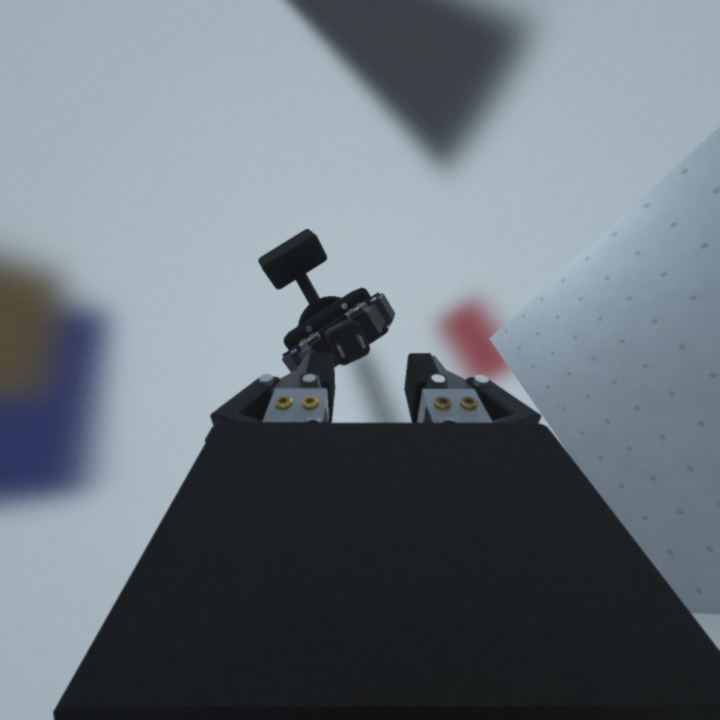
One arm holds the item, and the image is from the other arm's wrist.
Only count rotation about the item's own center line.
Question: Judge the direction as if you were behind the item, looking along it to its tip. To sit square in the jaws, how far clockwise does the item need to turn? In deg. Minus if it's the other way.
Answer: 8
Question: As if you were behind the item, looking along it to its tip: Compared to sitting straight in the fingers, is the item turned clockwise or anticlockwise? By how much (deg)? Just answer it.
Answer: Anticlockwise, 8°
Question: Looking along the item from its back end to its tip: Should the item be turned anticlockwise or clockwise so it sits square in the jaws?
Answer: Clockwise
